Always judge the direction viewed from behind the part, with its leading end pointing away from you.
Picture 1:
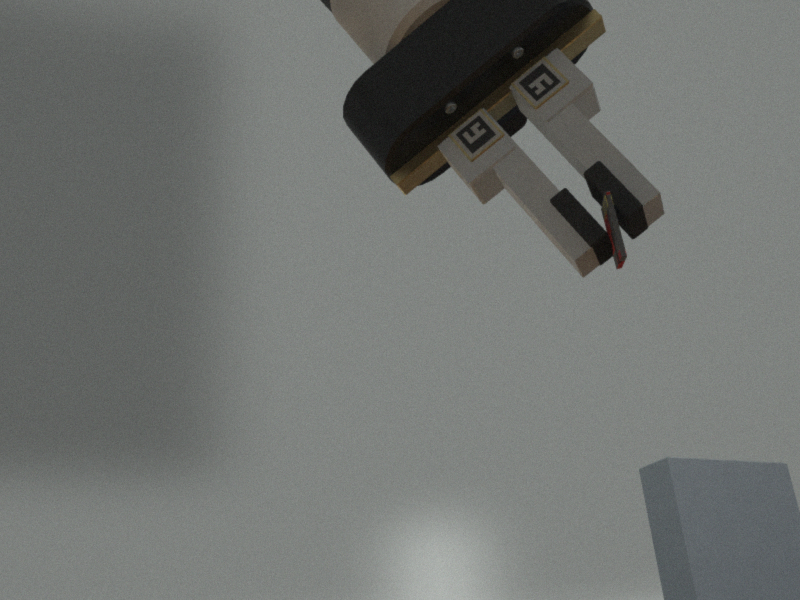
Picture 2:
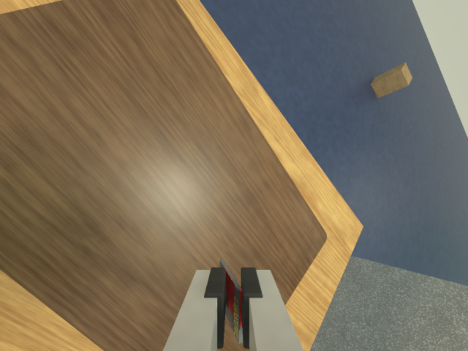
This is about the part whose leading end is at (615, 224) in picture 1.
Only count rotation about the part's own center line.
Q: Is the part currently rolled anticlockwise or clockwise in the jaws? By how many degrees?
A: 25.1° anticlockwise
